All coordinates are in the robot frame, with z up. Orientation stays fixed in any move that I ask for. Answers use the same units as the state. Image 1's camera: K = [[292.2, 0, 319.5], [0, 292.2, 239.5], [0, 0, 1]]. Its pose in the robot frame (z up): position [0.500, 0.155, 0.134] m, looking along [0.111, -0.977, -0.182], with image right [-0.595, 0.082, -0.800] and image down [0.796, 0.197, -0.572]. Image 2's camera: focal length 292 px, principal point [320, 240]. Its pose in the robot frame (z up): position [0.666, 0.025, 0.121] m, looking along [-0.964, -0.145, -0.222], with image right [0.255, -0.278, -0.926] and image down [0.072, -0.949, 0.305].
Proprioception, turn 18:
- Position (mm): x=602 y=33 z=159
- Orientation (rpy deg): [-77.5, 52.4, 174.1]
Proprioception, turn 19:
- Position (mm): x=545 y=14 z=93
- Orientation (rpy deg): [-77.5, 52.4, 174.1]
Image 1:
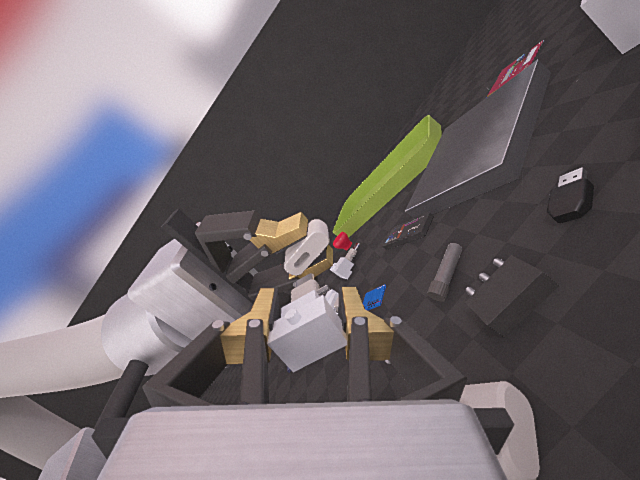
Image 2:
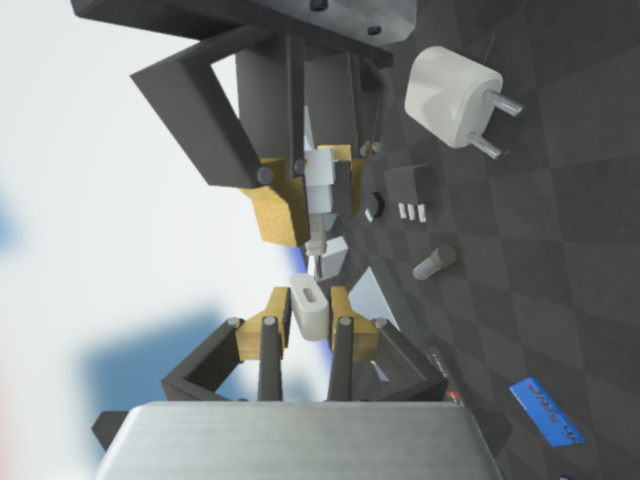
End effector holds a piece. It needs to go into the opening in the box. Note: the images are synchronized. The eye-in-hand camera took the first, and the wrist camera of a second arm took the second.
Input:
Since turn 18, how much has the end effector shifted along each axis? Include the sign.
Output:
x=-57 y=-19 z=-66

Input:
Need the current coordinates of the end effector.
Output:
x=545 y=14 z=93
